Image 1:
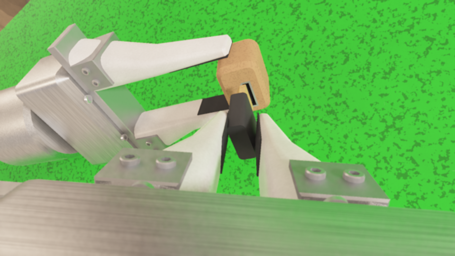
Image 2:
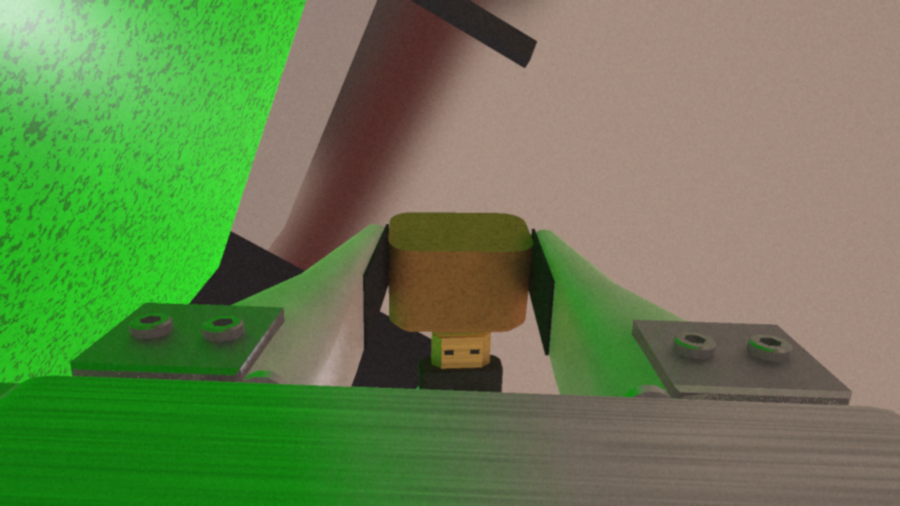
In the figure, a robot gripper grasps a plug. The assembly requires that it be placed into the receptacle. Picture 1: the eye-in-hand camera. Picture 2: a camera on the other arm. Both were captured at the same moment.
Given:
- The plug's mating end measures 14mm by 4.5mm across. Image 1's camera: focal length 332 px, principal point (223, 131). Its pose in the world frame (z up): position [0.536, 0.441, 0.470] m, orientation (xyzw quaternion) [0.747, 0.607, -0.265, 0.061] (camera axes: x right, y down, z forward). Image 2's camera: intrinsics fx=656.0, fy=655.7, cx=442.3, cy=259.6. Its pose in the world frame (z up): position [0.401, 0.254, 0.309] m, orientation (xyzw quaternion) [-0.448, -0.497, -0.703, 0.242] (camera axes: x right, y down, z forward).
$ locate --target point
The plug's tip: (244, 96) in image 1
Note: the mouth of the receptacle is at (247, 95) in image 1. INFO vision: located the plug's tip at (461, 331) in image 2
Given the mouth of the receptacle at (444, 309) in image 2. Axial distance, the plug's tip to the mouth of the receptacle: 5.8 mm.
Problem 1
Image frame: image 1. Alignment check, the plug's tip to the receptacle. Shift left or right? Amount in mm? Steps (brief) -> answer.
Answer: Leading end at (244, 96), receptacle at (247, 95)
Gap along the axis ≈ 5.8 mm
Pushed straight in, it lands at (244, 88)
Its miss has a component of 3.1 px left
Scale that way ≈ 2.07 px/mm
Offset = 3.1 / 2.07 = 1.5 mm
So: Right, 1.5 mm

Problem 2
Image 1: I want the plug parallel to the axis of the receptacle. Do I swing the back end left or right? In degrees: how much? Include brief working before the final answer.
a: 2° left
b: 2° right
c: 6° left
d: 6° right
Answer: Leading end at (244, 96)
20 mm back along its center line: (242, 126)
If it were straight, that would be at (244, 127)
The difference has a component of 1.6 px left
At about 2.36 px/mm, that's 1.6 / 2.36 = 0.7 mm
Its back end leans asin(0.7 / 20) = 2° that way, so its leading end points right
So: b

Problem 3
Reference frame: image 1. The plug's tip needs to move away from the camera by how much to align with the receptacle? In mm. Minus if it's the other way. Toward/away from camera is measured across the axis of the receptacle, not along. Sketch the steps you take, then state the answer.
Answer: Image 1: leading end at (244, 96), receptacle at (247, 95)
Image 2: leading end at (461, 331), receptacle at (444, 309)
Let g be the gap along the axis, d the offset away from image 1's camera, and s the offset to the right in image 1
s ≈ -1.5 mm
In image 1 it looks 0.7 mm out along the axis: 0.64 g + 0.77 d + 0.01 s = 0.7
In image 2 it looks 4.1 mm across the axis (right is positive): -0.93 d - 0.36 s = 4.1
Solving: g = 5.7 mm, d = -3.8 mm
So: 3.8
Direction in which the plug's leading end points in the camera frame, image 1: [0.09, -0.71, 0.70]
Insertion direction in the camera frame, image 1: [0.05, -0.72, 0.69]
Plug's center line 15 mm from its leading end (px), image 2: (460, 383)
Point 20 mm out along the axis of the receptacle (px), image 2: (442, 379)
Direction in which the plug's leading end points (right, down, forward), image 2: [0.01, -0.91, -0.42]
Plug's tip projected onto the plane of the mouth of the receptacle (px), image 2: (462, 310)

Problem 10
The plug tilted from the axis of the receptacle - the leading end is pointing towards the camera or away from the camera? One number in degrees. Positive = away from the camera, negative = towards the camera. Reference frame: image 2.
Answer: 2
